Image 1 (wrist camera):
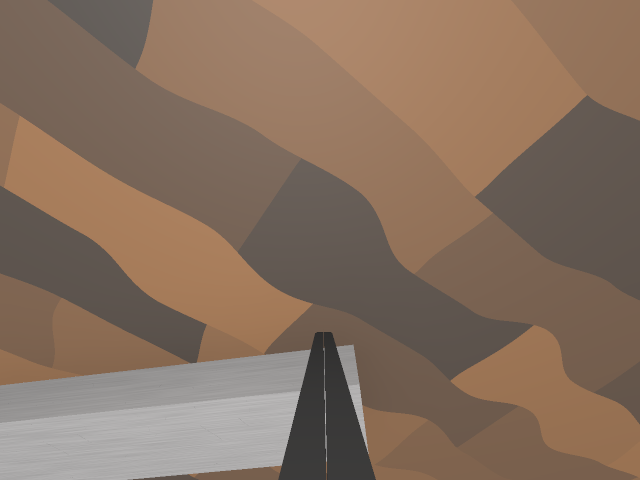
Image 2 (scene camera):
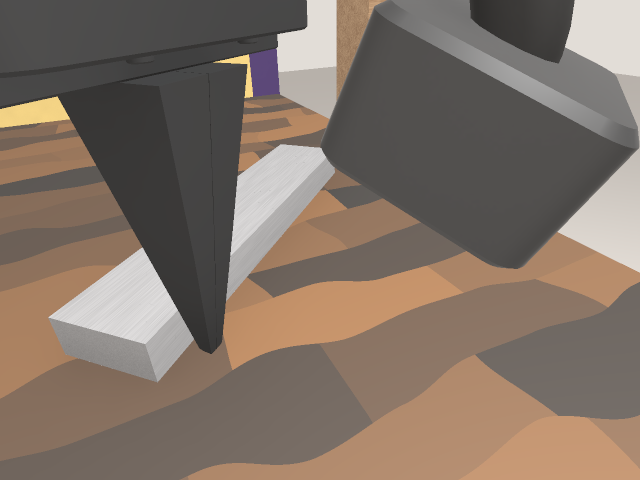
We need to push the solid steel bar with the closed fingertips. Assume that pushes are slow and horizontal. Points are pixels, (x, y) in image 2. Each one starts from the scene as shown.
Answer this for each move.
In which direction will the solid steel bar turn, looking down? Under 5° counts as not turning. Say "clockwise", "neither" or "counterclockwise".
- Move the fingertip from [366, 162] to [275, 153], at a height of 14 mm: counterclockwise
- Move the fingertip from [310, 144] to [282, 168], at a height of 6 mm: neither
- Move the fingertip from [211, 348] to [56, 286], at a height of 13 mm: clockwise
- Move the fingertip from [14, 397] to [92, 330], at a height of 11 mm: neither
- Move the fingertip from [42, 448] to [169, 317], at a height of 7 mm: neither
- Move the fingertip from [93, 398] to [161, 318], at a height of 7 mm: neither
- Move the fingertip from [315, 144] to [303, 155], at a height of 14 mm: neither
